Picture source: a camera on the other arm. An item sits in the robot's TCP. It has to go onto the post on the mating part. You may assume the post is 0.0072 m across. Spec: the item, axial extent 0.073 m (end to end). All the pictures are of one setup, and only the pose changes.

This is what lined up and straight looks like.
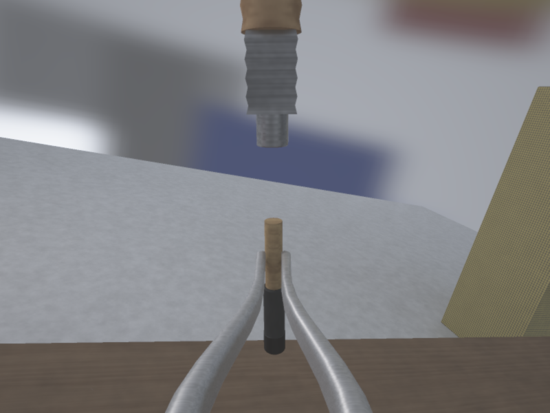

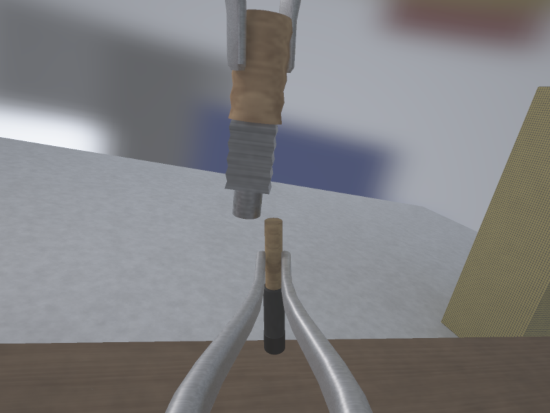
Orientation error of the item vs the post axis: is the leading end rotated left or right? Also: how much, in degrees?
left, 7°

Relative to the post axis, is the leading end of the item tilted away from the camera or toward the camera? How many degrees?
toward, 1°

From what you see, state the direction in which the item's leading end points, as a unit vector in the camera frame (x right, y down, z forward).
[-0.11, 0.95, 0.29]

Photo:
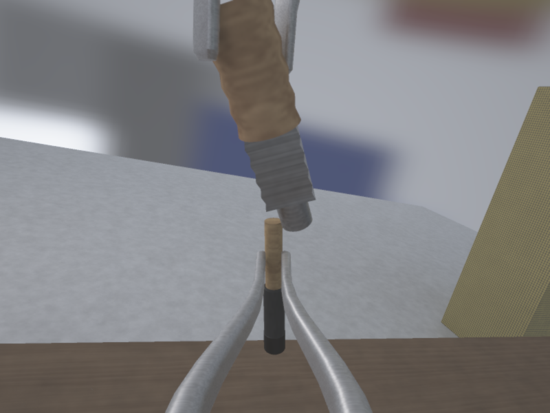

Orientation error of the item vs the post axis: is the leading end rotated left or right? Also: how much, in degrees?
right, 15°

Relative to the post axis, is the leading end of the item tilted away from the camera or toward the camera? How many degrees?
away, 14°

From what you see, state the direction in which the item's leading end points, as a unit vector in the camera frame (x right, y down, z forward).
[0.27, 0.82, 0.51]

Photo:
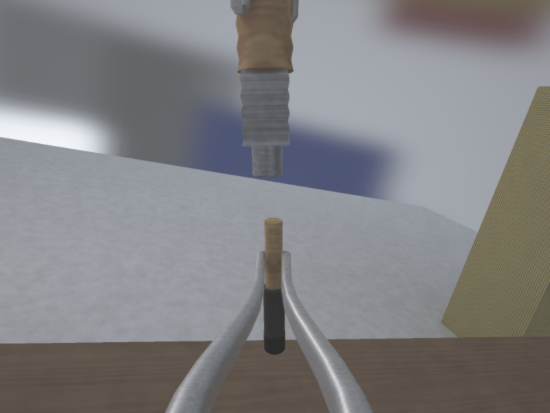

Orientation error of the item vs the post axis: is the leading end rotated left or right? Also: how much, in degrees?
0°

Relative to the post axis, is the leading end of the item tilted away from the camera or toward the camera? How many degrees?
toward, 5°

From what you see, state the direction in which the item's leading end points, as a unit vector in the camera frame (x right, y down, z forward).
[0.02, 0.97, 0.23]

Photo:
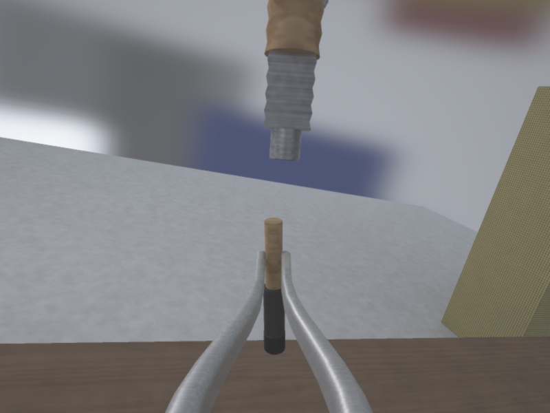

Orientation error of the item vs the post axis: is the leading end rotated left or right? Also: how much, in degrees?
left, 4°

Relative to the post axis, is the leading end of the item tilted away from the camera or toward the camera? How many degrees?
toward, 8°

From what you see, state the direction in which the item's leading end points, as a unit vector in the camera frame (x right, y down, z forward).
[-0.07, 0.98, 0.18]

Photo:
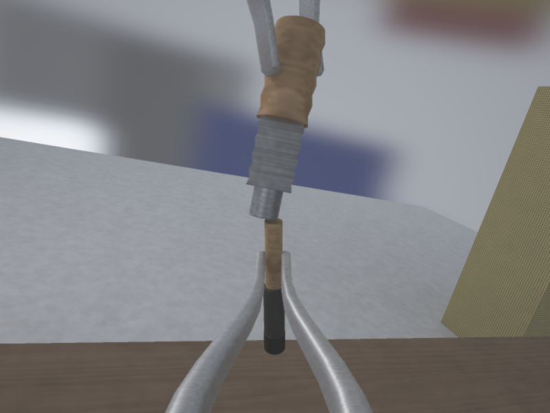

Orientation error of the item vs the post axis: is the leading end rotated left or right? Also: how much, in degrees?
left, 12°

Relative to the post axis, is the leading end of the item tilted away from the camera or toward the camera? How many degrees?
toward, 14°

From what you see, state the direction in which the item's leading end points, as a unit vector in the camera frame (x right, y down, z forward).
[-0.20, 0.98, 0.07]

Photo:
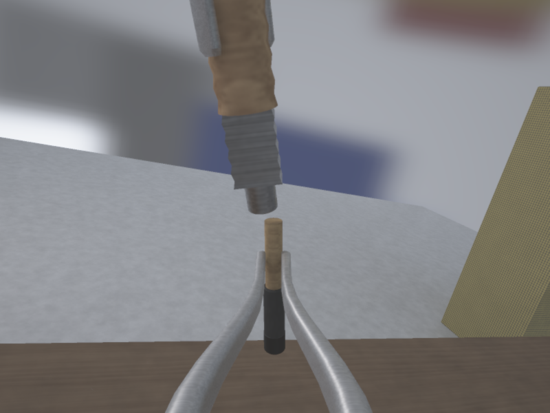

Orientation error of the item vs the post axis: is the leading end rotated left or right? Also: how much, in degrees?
right, 7°

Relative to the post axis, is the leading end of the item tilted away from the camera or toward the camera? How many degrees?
away, 8°

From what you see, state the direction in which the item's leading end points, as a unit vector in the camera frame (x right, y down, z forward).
[0.12, 0.89, 0.44]

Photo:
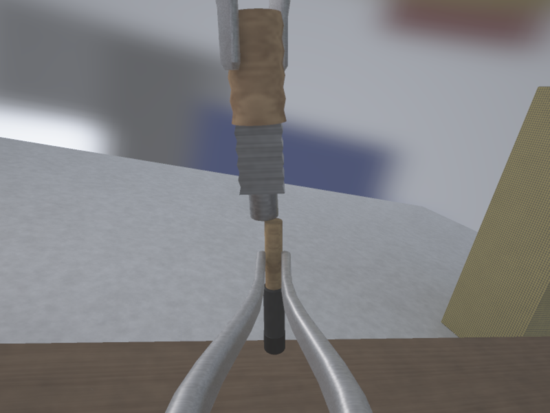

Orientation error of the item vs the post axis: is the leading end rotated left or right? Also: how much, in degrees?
right, 2°

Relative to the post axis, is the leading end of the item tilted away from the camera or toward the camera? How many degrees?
away, 2°

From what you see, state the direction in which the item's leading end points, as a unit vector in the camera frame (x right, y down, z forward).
[0.04, 0.93, 0.35]
